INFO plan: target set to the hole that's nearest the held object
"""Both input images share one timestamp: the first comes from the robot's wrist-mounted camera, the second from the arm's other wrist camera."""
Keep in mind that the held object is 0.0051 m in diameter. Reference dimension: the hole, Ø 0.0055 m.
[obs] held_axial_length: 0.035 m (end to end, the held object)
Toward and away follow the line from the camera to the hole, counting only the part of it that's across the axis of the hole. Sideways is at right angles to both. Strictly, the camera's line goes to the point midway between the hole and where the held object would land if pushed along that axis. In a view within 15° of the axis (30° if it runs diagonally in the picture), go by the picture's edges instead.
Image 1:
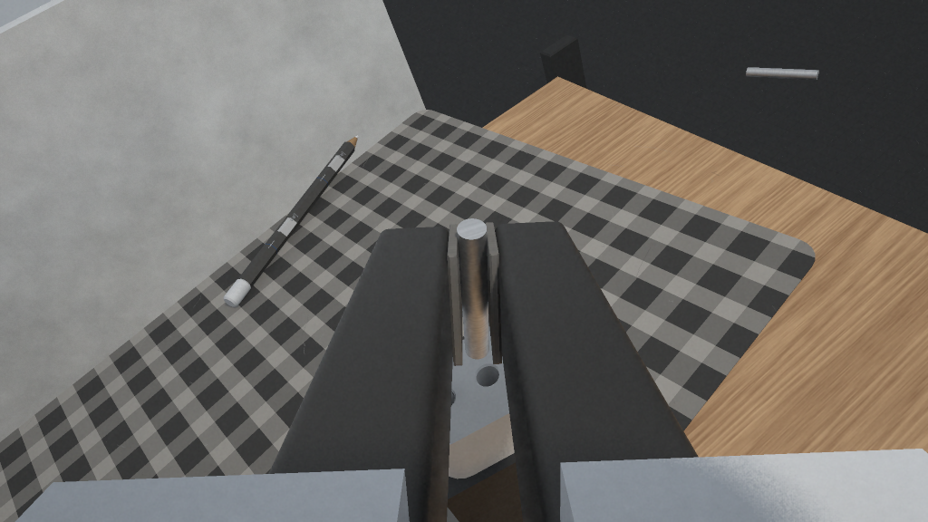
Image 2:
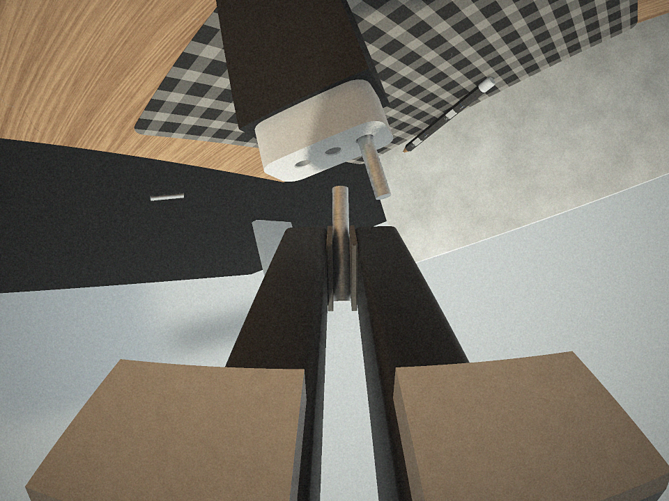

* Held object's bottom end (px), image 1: (477, 349)
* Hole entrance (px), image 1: (487, 375)
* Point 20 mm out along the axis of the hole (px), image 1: (461, 323)
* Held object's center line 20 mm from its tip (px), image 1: (474, 287)
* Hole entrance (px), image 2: (333, 151)
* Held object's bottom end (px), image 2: (340, 188)
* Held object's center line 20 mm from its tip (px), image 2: (341, 250)
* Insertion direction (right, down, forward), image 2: [-0.26, -0.95, 0.15]
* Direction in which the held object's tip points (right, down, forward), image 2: [-0.01, -0.98, 0.18]
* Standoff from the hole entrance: 14 mm
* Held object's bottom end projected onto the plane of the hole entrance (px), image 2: (328, 149)
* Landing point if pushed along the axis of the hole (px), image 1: (494, 384)
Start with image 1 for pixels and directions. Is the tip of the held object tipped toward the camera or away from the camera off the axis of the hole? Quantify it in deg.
6° away
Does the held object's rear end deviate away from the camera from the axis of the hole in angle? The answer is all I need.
No
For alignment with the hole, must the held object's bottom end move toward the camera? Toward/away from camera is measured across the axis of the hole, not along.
No
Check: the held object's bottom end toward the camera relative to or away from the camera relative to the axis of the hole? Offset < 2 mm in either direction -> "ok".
Toward
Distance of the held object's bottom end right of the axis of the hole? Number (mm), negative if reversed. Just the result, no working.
1
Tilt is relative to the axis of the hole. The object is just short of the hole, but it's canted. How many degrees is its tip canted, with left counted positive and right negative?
+13°
